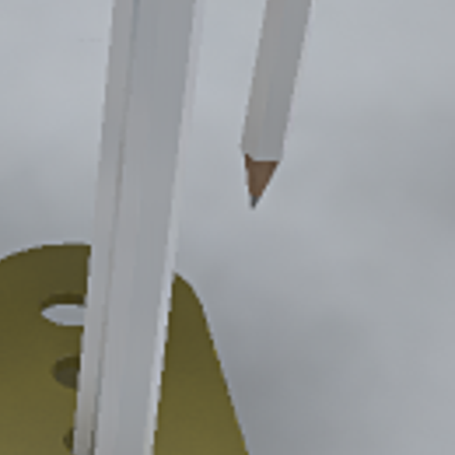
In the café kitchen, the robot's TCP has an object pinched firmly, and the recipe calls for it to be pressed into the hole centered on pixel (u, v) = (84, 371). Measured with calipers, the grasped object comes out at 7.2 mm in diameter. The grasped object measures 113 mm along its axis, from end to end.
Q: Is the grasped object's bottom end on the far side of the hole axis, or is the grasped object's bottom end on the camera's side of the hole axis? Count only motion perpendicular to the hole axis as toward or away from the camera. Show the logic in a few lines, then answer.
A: Lower end at (252, 206), hole at (84, 371)
Gap along the axis ≈ 10.0 mm
Pushed straight in, it lands at (244, 263)
Its miss has a component of 125.6 px away from the camera
Scale that way ≈ 3.65 px/mm
Offset = 125.6 / 3.65 = 34.4 mm
Final answer: far side
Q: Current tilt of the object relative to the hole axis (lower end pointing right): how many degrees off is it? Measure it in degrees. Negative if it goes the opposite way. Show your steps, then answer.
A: Lower end at (252, 206)
30 mm back along its center line: (283, 44)
If it were straight, that would be at (278, 24)
The difference has a component of 6.5 px right
At about 7.2 px/mm, that's 6.5 / 7.2 = 0.9 mm
Its top leans asin(0.9 / 30) = 2° that way, so its lower end points left
Final answer: -2
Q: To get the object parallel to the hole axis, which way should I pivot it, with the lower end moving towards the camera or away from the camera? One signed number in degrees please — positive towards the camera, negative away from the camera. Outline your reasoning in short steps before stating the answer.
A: If it were straight, the object would be seen about 61° from end-on
It's seen about 51° from end-on
Its top leans 61 - 51 = 10° towards the camera, so its lower end points away from the camera
Final answer: 10
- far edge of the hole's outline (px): (88, 354)
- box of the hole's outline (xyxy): [52, 353, 117, 390]
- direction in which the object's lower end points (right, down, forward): [0.00, 0.72, 0.70]
